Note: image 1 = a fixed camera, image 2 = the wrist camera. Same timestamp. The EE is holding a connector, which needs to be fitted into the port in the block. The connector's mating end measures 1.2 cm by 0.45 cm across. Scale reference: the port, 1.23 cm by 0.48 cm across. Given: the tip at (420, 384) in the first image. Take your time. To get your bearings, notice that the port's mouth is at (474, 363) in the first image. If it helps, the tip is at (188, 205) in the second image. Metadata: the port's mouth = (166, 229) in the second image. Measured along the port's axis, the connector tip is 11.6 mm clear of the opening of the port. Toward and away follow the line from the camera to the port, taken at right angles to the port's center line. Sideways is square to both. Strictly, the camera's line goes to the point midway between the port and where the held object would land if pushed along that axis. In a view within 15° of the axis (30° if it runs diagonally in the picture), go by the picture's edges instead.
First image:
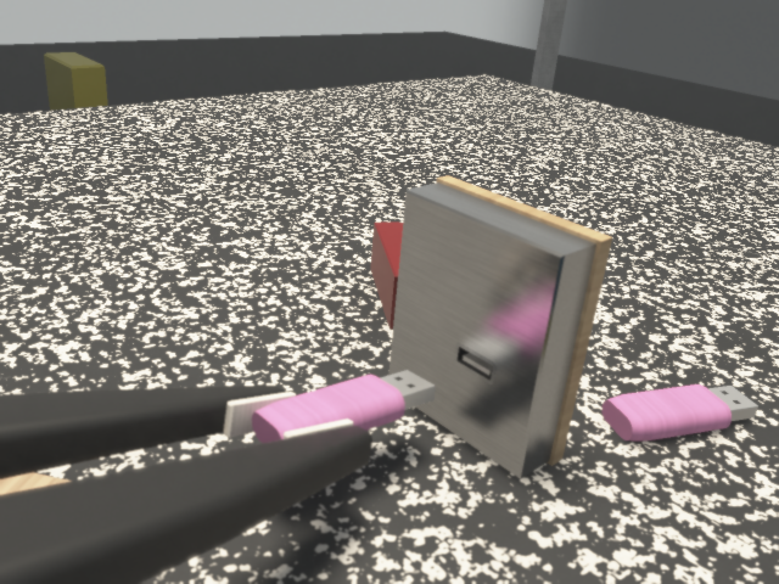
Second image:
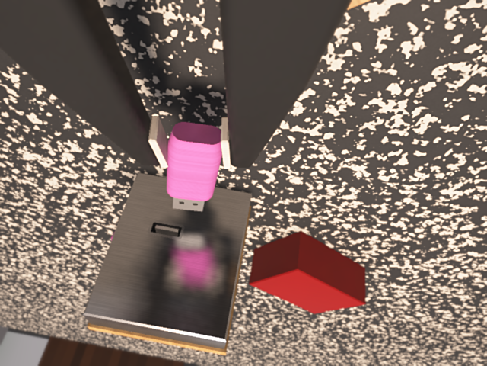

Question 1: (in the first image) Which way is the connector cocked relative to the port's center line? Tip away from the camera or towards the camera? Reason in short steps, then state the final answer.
If it were straight, the connector would be seen about 51° from end-on
It's seen about 54° from end-on
Its tail end leans 54 - 51 = 3° away from the camera, so its tip points towards the camera
Final answer: Towards

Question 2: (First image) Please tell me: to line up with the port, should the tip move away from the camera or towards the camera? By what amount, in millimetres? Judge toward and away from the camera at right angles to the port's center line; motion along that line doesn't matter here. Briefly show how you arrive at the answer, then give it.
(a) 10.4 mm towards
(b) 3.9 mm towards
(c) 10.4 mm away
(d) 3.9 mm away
The first image: tip at (420, 384), port at (474, 363)
The second image: tip at (188, 205), port at (166, 229)
Let g be the gap along the axis, d the offset away from the first image's camera, and s the offset downward in the first image
s ≈ -0.6 mm
In the first image it looks 15.6 mm out along the axis: 0.73 g + 0.68 d = 15.6
In the second image it looks 9.9 mm across the axis (right is positive): 0.93 d - 0.37 s = 9.9
Solving: g = 11.7 mm, d = 10.4 mm
Final answer: a

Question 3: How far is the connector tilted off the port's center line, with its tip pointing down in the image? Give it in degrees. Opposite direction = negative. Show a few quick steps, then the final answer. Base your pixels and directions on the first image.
Tip at (420, 384)
30 mm back along its center line: (327, 414)
If it were straight, that would be at (334, 423)
The difference has a component of 10.8 px up in the image
At about 4.09 px/mm, that's 10.8 / 4.09 = 2.6 mm
Its tail end leans asin(2.6 / 30) = 5° that way, so its tip points down in the image
Final answer: 5

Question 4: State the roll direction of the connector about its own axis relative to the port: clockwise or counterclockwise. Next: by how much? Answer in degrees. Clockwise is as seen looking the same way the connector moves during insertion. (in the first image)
Counterclockwise, 8°
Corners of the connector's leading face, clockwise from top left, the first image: (407, 369), (435, 385), (435, 400), (406, 384)
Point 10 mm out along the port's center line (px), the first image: (448, 374)
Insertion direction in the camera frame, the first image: [0.75, -0.24, 0.62]
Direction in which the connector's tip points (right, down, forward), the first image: [0.81, -0.17, 0.57]
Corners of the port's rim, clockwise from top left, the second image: (153, 222), (182, 227), (179, 237), (150, 231)
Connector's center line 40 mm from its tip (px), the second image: (195, 146)
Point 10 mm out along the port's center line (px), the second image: (164, 218)
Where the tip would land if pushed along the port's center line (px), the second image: (188, 219)
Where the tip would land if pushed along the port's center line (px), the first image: (450, 371)

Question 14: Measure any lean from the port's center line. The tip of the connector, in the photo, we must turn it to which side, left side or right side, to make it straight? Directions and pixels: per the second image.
right

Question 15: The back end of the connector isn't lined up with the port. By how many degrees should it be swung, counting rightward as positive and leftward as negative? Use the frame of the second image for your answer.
-4°

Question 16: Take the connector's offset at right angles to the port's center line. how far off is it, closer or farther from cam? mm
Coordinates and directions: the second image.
farther, 3.8 mm

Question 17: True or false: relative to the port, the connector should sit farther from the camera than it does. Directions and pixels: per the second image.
False
